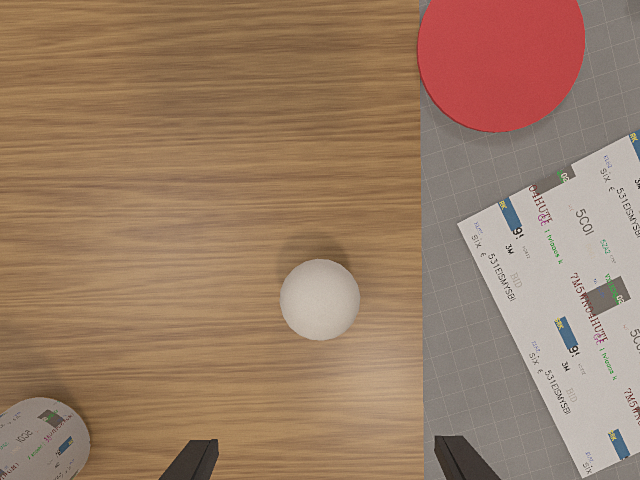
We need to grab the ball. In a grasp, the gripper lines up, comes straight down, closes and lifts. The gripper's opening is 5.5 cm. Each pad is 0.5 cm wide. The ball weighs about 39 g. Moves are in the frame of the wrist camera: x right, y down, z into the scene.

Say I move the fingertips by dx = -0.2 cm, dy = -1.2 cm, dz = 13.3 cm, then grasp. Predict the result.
It slips out of the fingers as they lift.
